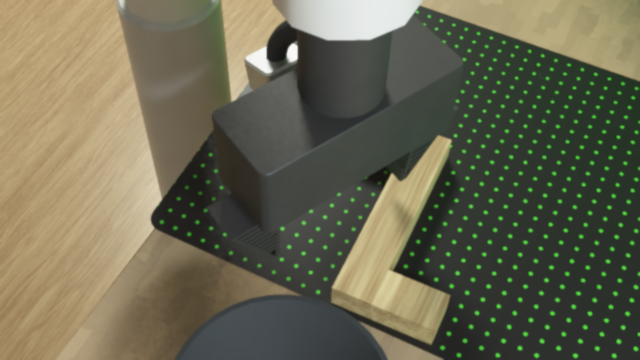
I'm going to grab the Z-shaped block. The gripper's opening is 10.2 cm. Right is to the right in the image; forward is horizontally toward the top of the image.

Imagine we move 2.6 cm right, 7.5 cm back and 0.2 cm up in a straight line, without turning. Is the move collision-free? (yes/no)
no
